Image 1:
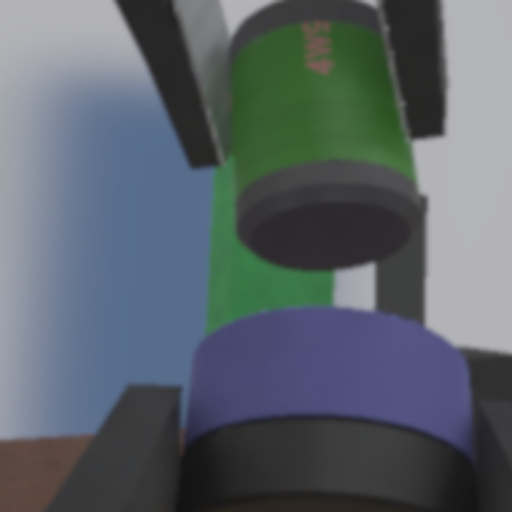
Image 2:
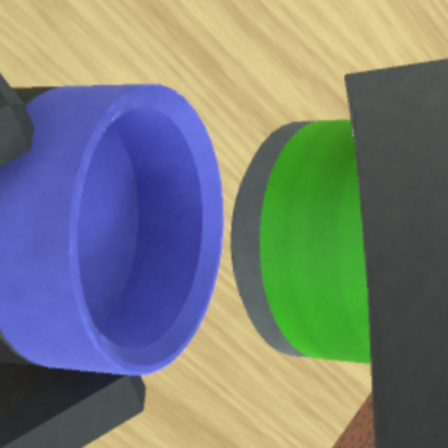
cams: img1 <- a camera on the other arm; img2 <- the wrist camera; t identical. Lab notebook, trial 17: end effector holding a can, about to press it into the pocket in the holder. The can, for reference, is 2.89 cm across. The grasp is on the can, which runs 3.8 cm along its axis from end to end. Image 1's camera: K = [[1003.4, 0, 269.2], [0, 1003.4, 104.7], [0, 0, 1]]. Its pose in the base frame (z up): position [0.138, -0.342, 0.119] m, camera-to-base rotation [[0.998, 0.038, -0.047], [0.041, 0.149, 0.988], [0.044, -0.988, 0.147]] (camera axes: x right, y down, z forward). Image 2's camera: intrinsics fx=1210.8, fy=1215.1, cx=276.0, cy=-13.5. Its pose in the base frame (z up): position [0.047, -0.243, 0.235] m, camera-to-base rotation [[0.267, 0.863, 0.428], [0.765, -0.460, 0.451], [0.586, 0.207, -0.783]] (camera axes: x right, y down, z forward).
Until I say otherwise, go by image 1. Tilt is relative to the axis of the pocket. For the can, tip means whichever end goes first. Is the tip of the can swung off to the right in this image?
Yes.

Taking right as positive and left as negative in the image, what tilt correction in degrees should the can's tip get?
-6°
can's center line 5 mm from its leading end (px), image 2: (322, 237)
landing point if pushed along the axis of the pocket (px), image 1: (326, 366)

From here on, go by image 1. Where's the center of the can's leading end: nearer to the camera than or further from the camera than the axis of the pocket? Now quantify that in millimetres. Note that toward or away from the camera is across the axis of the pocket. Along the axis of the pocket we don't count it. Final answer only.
1.3 mm nearer
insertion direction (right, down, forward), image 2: [-0.89, 0.06, 0.44]
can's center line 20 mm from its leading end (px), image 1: (320, 128)
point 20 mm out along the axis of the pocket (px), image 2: (288, 231)
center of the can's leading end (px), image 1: (329, 239)
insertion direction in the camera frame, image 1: [-0.06, 0.77, -0.63]
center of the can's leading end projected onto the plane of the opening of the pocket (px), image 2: (151, 230)
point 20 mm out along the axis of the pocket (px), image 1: (331, 248)
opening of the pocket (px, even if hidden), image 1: (328, 370)

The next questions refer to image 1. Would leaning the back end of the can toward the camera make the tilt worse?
Yes

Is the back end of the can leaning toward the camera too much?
Yes
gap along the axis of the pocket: 20.8 mm
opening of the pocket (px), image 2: (156, 226)
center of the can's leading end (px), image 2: (289, 236)
